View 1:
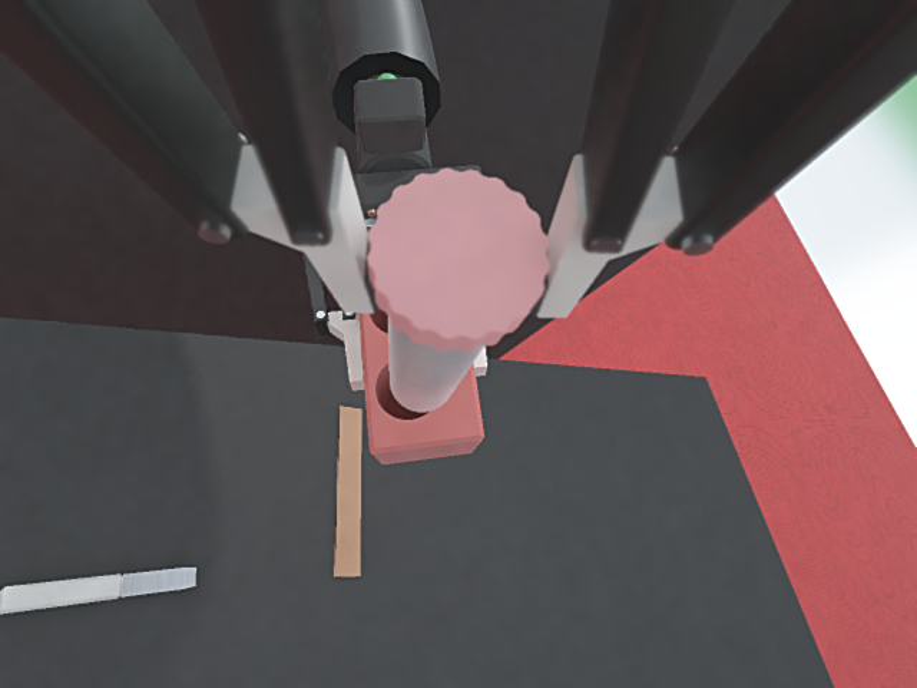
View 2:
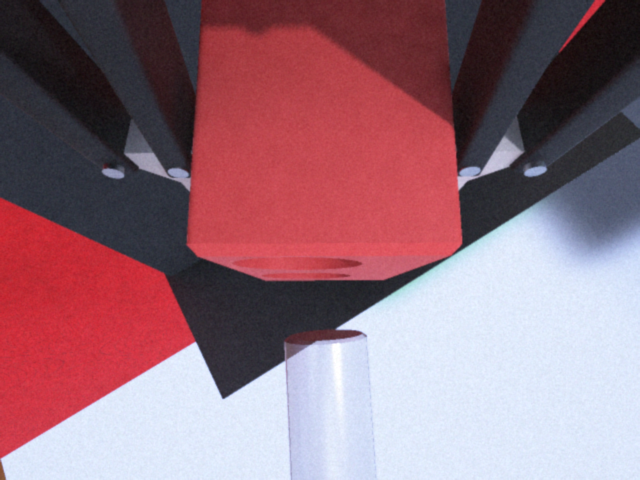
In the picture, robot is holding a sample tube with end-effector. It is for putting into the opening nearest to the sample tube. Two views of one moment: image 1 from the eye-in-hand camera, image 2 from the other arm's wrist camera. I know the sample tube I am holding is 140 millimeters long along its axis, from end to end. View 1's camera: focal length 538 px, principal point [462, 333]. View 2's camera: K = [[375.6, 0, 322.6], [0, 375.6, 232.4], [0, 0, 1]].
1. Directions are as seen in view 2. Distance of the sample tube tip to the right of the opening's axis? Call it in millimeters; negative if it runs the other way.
7
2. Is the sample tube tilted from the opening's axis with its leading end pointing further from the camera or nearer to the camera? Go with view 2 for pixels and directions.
Nearer
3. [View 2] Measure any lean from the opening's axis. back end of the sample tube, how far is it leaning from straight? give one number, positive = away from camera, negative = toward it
+3°
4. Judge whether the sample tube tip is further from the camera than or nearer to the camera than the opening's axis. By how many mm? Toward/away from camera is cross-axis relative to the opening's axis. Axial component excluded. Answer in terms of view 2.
2 mm further
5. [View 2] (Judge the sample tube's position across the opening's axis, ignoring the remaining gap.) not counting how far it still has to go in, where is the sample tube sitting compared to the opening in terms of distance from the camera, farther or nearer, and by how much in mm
farther, 2 mm
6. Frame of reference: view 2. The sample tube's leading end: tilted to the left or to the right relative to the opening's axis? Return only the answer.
Left
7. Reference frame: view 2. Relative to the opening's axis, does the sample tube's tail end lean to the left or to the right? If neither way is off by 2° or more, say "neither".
Right
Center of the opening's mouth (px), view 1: [408, 387]
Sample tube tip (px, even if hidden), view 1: [422, 380]
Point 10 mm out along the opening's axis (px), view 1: [407, 383]
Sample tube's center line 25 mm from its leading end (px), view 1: [425, 368]
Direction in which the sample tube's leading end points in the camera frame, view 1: [-0.13, 0.26, 0.96]
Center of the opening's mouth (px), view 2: [306, 276]
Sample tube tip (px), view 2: [325, 334]
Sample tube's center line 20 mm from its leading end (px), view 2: [329, 395]
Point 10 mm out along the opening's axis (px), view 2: [306, 305]
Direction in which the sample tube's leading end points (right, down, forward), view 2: [-0.06, -0.99, 0.12]
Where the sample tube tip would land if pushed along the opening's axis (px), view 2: [325, 276]
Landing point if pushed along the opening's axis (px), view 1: [422, 389]
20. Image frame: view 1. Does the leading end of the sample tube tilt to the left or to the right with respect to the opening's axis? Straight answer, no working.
Left
